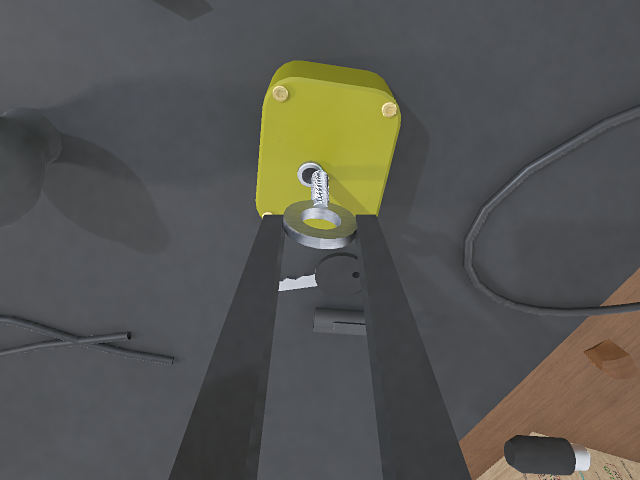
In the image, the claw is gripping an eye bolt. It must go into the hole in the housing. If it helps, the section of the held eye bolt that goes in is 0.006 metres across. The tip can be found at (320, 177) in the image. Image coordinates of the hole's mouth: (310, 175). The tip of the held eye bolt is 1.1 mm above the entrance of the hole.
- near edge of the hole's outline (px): (310, 167)
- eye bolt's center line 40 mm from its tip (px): (320, 239)
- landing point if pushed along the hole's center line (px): (320, 176)
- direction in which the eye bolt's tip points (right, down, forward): [0.00, -0.55, 0.84]
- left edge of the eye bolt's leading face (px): (311, 177)
